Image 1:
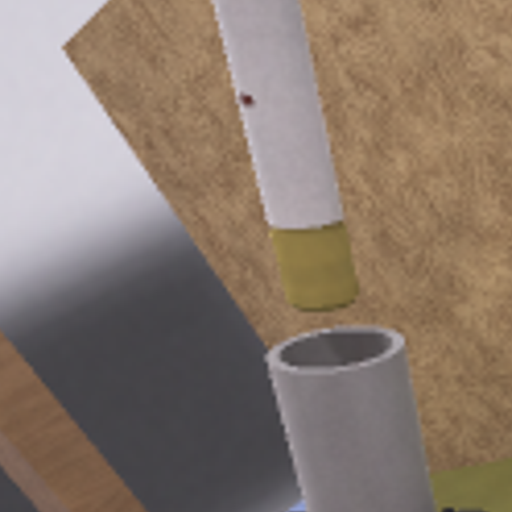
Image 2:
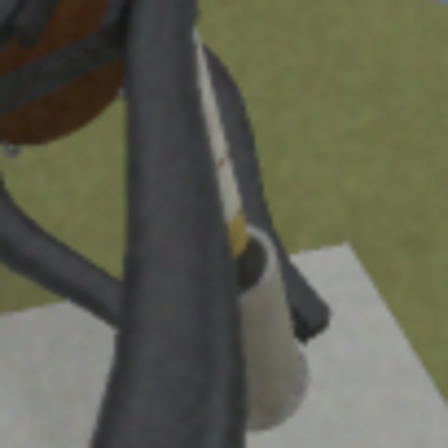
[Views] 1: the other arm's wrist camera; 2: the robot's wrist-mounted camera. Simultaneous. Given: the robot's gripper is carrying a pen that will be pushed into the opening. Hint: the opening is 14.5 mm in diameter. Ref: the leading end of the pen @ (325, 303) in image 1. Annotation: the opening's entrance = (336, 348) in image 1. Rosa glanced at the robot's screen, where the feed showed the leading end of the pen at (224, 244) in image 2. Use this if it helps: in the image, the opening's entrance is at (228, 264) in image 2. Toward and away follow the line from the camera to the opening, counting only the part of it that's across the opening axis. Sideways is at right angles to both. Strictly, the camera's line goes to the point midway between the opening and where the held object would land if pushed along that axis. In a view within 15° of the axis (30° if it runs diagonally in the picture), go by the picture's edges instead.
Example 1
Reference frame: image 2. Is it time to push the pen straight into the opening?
Yes. It's lined up and straight, so push it straight in.
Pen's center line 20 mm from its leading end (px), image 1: (288, 140)
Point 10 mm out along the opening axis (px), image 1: (320, 273)
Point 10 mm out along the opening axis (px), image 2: (219, 231)
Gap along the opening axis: 6.1 mm
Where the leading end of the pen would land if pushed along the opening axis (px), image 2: (229, 264)
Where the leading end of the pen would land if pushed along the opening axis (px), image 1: (335, 348)
